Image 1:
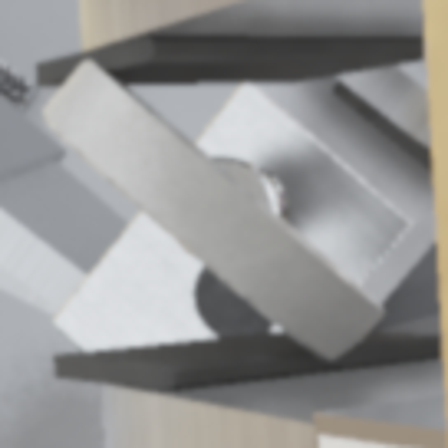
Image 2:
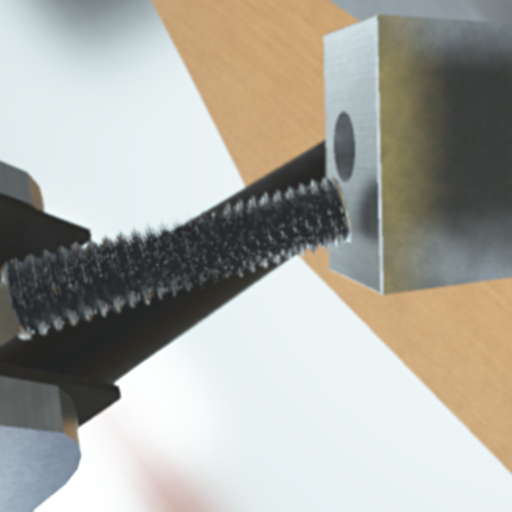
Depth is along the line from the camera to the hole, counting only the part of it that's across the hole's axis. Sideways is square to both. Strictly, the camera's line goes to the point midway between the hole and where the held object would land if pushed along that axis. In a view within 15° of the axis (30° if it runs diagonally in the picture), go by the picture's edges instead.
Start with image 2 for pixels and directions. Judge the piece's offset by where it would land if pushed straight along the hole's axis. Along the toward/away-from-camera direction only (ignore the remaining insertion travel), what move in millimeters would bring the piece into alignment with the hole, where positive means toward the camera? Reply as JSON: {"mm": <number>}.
{"mm": -4.0}
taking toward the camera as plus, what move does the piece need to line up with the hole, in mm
-4.0 mm
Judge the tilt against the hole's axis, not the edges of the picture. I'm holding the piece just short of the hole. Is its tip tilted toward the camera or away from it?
Toward the camera.
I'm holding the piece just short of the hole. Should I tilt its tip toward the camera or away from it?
Away from the camera.
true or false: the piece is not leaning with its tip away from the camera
true
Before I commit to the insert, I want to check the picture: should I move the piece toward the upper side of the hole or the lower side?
Move it toward the upper side in the picture.
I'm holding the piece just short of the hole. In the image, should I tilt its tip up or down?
Down
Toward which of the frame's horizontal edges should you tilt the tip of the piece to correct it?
Toward the bottom edge
